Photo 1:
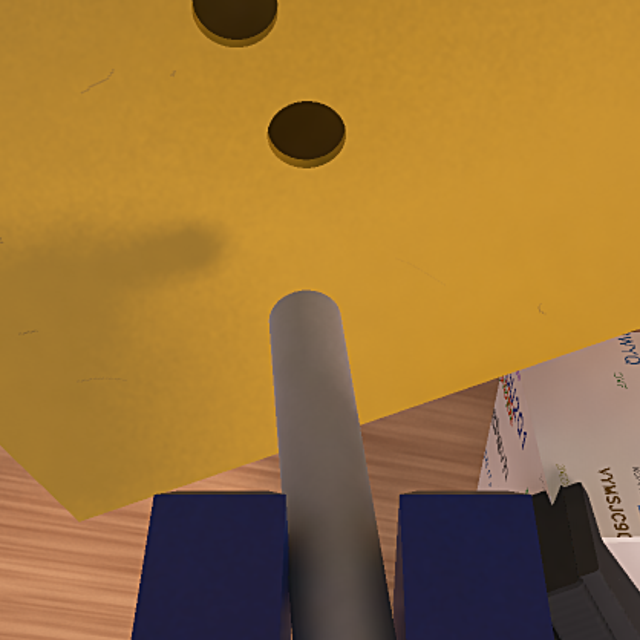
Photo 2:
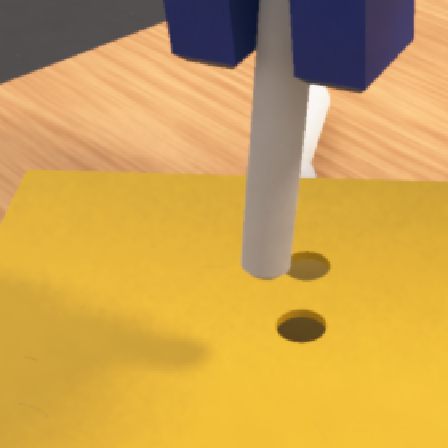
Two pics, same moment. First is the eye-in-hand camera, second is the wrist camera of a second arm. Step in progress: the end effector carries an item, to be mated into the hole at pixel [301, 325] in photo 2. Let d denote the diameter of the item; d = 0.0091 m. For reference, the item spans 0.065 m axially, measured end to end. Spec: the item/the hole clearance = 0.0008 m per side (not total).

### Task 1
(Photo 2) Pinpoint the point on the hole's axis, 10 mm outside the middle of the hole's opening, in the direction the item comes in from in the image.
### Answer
(301, 288)

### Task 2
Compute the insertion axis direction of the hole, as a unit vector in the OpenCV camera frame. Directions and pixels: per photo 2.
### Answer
[0.01, 0.71, 0.70]

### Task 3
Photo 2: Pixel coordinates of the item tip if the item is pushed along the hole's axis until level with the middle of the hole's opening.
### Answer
(267, 359)

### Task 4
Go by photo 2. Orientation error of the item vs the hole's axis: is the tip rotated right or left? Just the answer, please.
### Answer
left

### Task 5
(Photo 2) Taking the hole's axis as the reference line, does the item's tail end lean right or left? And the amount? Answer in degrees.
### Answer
right, 6°

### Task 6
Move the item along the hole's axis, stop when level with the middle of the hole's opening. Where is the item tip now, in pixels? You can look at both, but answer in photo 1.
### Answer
(300, 208)

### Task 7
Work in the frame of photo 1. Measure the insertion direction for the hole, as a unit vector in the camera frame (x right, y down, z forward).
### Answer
[-0.05, -0.66, 0.75]

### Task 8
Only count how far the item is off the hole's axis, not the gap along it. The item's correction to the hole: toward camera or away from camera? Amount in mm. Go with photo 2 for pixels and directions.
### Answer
Away from camera, 10 mm.

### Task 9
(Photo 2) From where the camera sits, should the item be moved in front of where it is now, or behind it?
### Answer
behind

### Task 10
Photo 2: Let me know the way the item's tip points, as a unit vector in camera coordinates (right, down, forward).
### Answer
[-0.09, 0.77, 0.63]

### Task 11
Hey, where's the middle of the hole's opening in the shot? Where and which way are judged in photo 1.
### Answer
(306, 135)

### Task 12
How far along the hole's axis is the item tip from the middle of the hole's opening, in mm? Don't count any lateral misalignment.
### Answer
22 mm

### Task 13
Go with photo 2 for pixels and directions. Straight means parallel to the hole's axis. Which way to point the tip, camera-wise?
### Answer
Away from the camera.

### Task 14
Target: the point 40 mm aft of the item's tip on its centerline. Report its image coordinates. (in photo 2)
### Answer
(284, 54)

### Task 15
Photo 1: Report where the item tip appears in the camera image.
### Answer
(304, 314)

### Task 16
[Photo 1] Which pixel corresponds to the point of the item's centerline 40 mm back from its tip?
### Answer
(333, 549)

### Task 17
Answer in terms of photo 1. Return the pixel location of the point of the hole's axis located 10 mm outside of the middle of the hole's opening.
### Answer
(309, 178)

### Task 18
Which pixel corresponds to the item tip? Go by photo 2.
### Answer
(264, 270)
